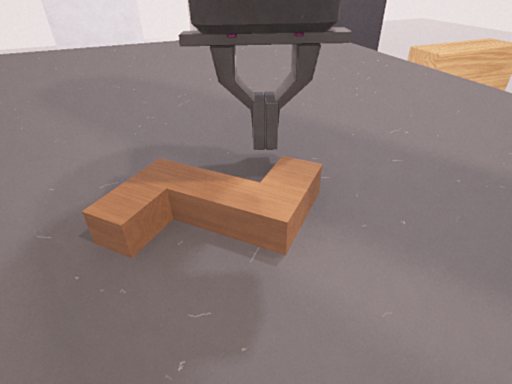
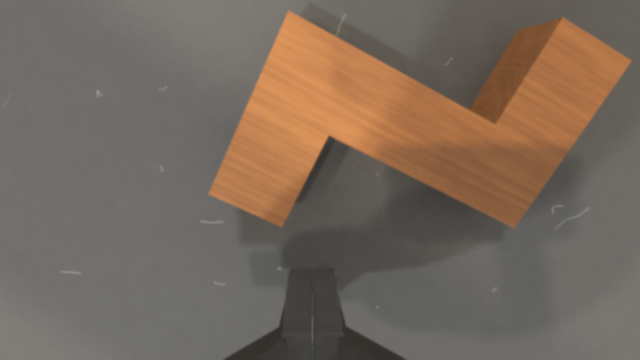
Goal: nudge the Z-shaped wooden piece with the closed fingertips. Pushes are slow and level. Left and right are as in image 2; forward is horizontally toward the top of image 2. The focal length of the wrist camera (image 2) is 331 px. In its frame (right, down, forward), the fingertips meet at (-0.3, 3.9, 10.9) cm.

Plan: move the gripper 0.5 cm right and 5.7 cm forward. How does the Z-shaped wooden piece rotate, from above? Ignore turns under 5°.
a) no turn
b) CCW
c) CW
c
